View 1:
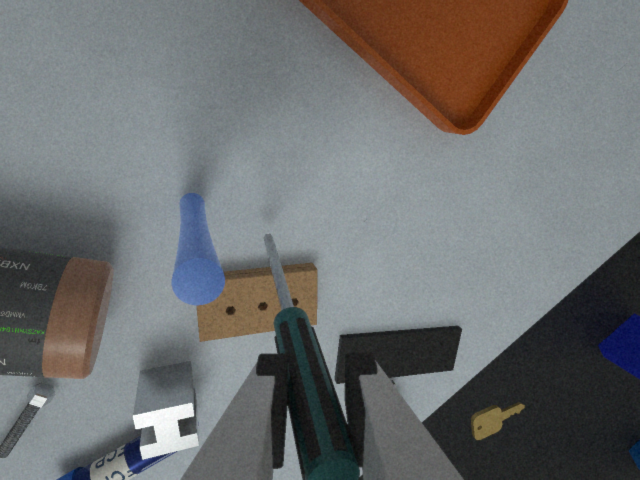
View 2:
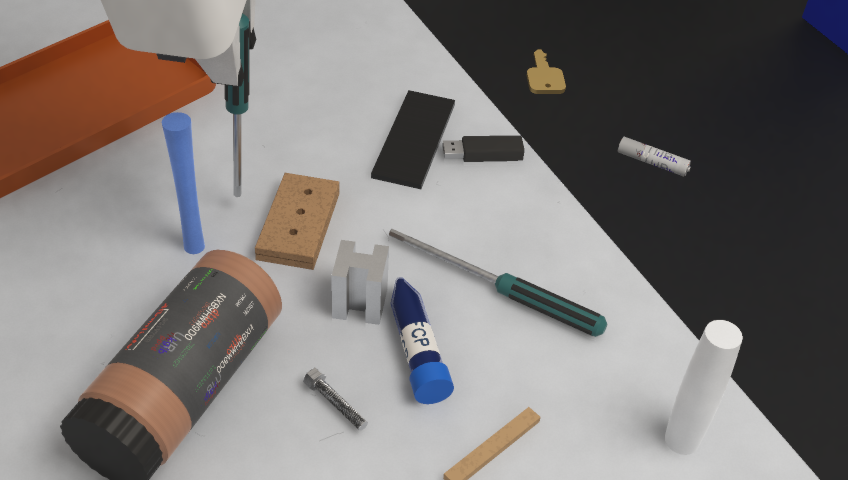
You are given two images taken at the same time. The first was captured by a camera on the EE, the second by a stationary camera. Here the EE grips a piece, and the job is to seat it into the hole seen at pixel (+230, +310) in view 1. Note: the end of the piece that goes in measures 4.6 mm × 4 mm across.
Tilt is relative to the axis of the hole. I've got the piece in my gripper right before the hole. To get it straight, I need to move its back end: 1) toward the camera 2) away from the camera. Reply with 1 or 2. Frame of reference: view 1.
1

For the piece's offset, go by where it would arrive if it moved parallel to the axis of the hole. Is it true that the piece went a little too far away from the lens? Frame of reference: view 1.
No

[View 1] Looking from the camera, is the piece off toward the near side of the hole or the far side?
Near side

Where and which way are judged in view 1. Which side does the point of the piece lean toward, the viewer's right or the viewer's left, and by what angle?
The viewer's right, 6°

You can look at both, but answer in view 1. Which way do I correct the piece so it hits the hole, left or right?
left

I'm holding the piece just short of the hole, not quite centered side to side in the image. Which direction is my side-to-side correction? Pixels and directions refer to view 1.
Leftward.
